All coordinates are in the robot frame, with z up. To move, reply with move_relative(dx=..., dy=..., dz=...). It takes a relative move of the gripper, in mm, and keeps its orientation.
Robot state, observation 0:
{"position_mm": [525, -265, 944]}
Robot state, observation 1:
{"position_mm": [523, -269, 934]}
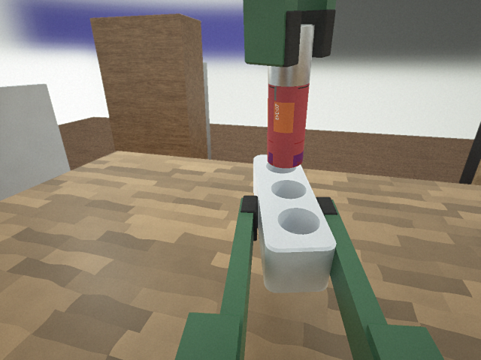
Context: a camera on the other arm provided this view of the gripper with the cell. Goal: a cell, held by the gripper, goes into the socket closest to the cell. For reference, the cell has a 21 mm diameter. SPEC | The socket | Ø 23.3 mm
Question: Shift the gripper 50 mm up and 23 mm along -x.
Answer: move_relative(dx=-23, dy=0, dz=50)
